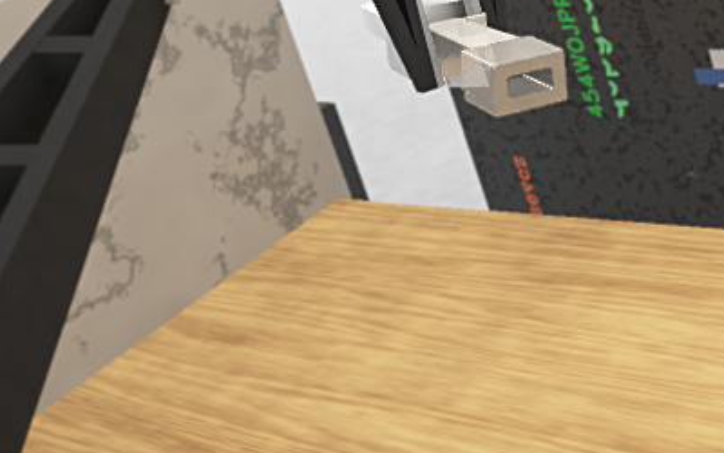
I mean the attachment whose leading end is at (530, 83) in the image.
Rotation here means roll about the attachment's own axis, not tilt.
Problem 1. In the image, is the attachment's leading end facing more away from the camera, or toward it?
Toward

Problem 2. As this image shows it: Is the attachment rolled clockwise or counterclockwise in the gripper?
Clockwise
